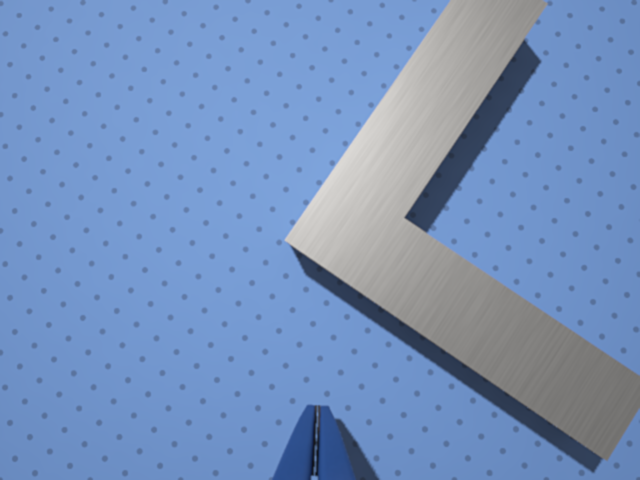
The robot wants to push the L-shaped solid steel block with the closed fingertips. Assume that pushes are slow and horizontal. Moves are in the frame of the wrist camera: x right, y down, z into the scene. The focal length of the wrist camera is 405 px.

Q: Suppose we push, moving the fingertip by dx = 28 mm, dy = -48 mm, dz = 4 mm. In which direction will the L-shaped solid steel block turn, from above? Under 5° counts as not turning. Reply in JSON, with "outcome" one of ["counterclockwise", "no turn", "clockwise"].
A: {"outcome": "no turn"}
